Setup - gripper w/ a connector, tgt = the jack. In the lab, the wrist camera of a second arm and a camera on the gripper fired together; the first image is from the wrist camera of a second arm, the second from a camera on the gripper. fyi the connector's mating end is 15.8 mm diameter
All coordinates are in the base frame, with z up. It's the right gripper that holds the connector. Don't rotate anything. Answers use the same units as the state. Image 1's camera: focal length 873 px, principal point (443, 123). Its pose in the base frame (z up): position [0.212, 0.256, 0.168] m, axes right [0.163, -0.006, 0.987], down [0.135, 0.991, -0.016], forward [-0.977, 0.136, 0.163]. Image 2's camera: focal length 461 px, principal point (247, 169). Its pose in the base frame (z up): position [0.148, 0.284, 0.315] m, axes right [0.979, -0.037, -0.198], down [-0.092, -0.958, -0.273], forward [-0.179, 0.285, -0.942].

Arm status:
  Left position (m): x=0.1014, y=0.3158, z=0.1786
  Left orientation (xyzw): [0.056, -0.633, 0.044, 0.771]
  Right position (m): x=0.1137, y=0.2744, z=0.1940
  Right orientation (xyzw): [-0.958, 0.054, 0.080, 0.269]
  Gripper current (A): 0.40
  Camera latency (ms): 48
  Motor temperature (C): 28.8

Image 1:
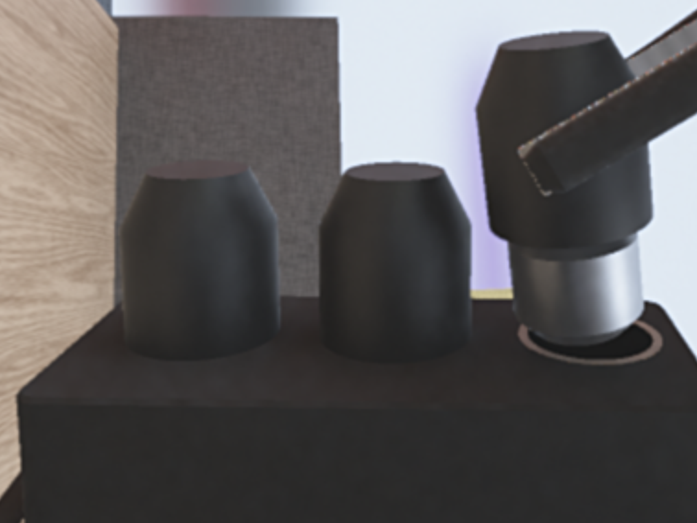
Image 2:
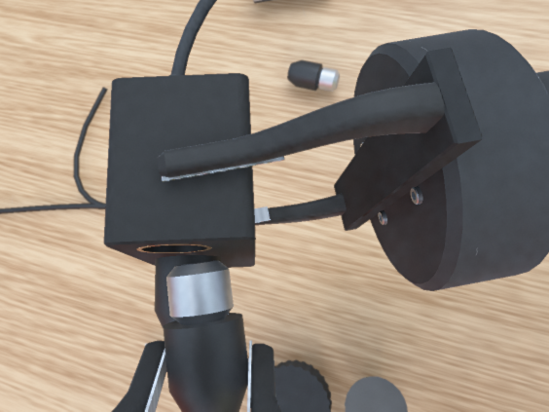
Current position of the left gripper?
x=0.1014, y=0.3158, z=0.1786

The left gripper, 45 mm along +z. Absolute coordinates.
x=0.1014, y=0.3158, z=0.2236
